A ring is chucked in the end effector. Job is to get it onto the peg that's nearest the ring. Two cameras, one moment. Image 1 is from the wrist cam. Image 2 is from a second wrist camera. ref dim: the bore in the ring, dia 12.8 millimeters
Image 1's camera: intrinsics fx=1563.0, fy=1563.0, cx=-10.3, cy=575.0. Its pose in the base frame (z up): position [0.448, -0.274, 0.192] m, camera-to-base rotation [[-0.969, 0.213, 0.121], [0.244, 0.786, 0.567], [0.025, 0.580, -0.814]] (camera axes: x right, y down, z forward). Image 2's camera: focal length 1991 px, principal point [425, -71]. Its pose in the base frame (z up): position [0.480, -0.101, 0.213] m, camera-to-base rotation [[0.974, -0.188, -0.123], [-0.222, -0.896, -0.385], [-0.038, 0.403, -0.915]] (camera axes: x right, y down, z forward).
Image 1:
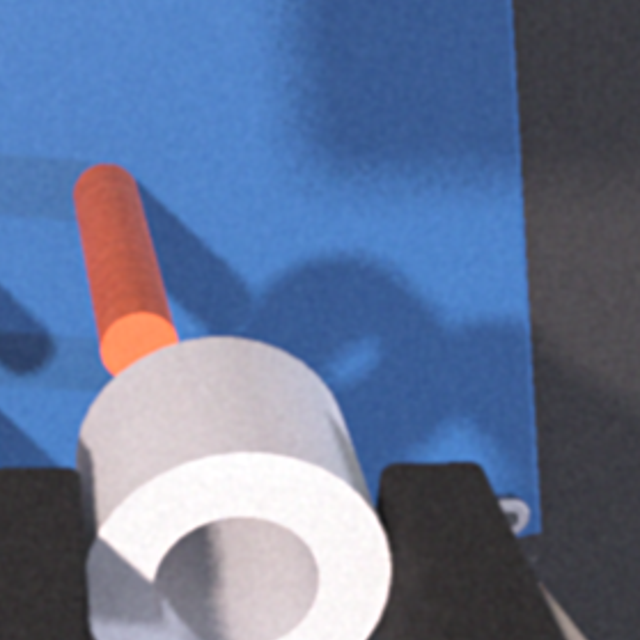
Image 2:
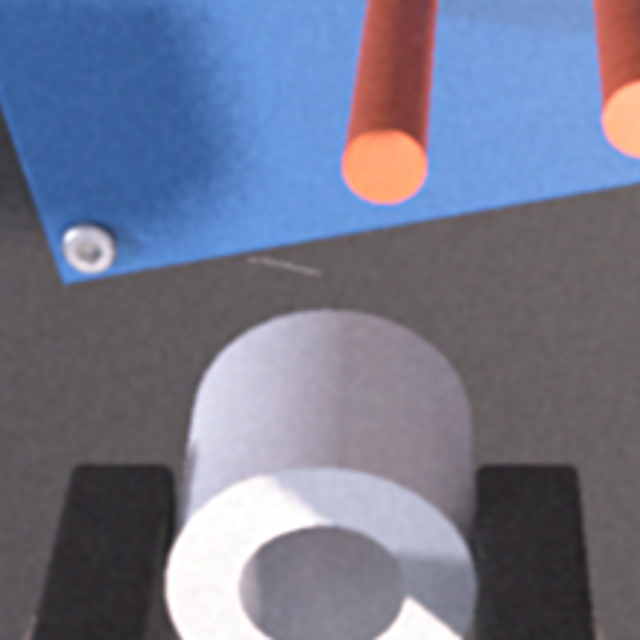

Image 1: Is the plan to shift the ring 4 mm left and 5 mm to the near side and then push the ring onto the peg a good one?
Not yet. That move goes the wrong way. Shift the ring 4 mm left and 5 mm to the far side. Then slide it straight on.
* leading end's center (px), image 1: [209, 457]
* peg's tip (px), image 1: [139, 348]
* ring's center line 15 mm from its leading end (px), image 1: [229, 553]
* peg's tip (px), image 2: [384, 166]
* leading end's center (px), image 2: [332, 422]
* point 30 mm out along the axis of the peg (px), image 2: [363, 350]
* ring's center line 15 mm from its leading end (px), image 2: [324, 548]
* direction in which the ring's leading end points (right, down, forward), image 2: [0.00, -0.42, 0.91]
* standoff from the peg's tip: 32 mm
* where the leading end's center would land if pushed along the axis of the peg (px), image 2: [359, 217]
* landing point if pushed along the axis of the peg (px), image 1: [166, 296]
